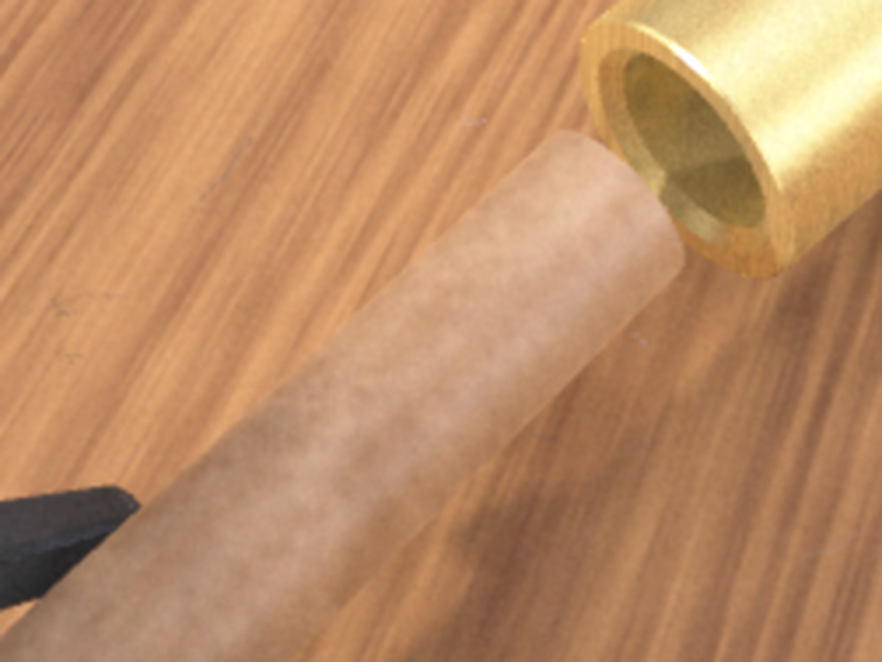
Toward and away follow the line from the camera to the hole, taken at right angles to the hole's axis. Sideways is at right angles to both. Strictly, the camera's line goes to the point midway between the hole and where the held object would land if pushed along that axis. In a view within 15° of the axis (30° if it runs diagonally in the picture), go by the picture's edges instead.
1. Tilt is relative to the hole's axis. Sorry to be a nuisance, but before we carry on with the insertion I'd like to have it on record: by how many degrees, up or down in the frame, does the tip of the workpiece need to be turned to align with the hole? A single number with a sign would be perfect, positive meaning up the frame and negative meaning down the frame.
-5.3°
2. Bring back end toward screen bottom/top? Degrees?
Toward screen top, 5.3°
